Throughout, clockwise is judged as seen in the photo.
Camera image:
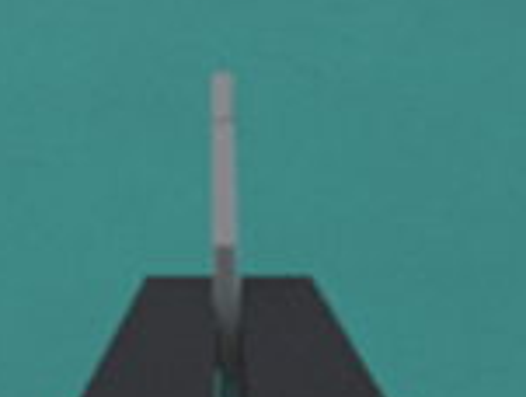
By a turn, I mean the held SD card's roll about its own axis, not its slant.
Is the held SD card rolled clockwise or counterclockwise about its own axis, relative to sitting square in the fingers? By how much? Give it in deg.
1.9° counterclockwise
